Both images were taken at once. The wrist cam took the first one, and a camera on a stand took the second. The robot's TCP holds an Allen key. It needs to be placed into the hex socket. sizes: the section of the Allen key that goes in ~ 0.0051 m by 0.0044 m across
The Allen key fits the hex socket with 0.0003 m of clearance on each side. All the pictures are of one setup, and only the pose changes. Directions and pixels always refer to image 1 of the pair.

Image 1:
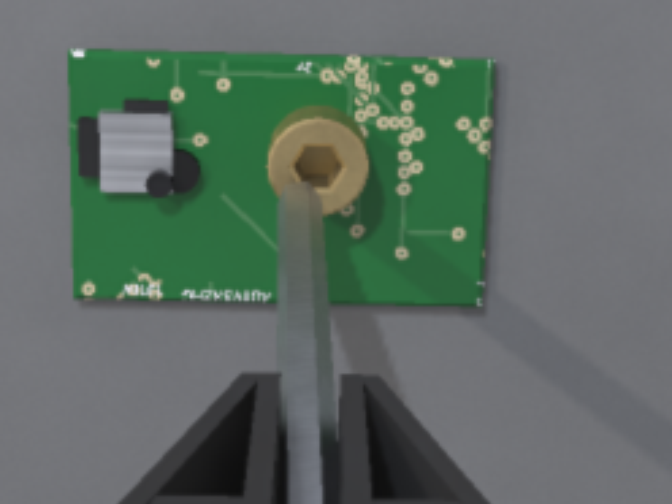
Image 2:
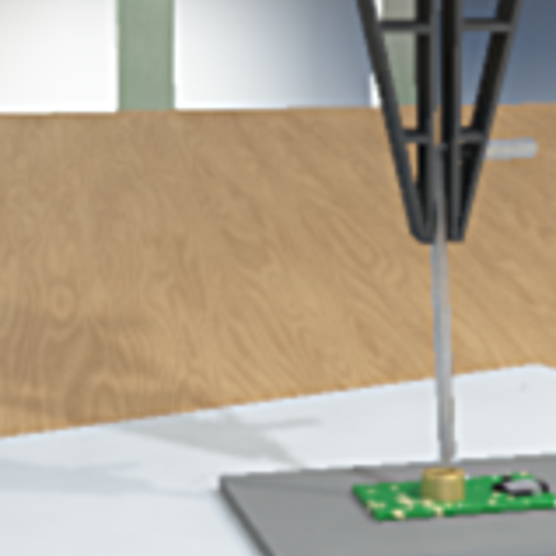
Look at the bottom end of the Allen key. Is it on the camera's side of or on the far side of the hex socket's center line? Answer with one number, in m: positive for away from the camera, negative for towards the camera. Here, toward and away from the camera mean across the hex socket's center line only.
0.003
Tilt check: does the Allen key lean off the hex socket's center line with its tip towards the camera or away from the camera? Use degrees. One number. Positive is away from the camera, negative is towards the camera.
-3
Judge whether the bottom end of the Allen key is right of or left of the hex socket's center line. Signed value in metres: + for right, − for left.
-0.002
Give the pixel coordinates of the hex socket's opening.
(317, 168)
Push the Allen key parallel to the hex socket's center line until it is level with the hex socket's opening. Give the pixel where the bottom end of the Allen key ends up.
(299, 193)

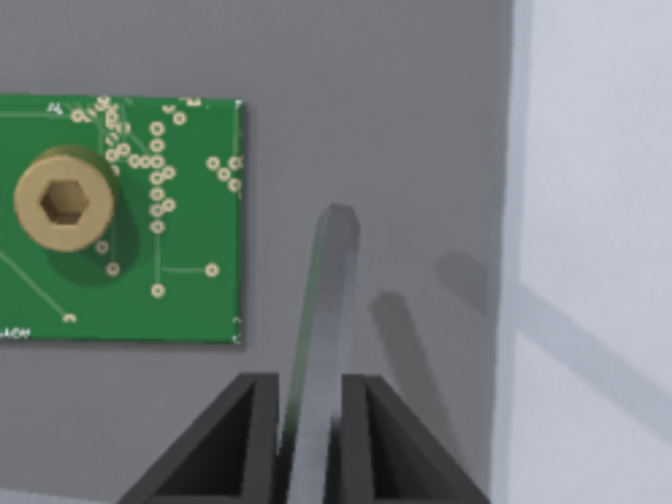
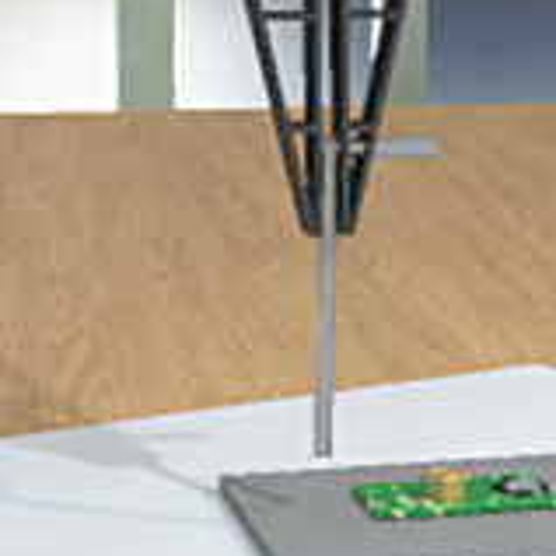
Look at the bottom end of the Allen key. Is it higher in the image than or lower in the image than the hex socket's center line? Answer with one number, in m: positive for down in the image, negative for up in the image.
0.001
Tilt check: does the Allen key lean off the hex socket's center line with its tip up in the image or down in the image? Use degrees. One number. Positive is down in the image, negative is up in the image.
-3
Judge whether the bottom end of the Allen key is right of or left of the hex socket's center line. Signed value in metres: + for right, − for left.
0.033
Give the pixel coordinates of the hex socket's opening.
(63, 204)
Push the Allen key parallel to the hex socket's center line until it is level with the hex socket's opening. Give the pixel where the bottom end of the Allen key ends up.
(338, 209)
